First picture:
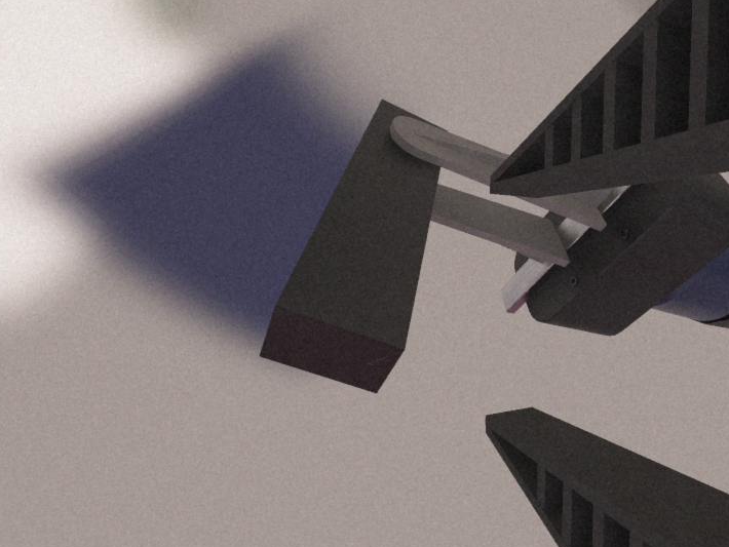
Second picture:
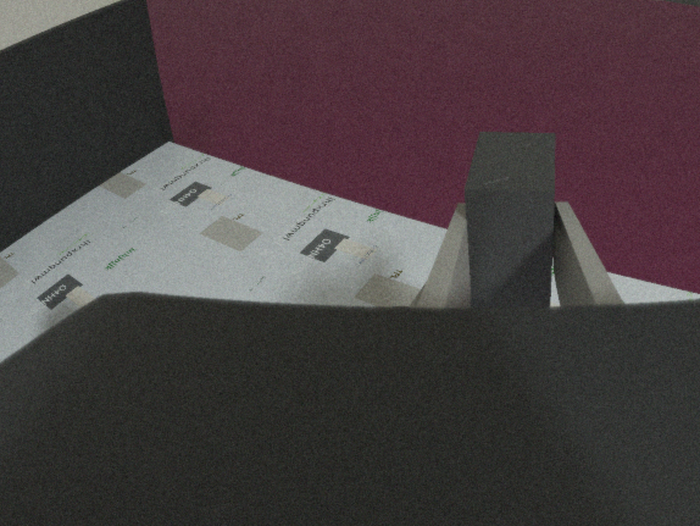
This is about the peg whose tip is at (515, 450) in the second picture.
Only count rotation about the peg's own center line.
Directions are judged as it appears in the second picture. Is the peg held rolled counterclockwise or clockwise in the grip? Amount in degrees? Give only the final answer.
Clockwise, 5°
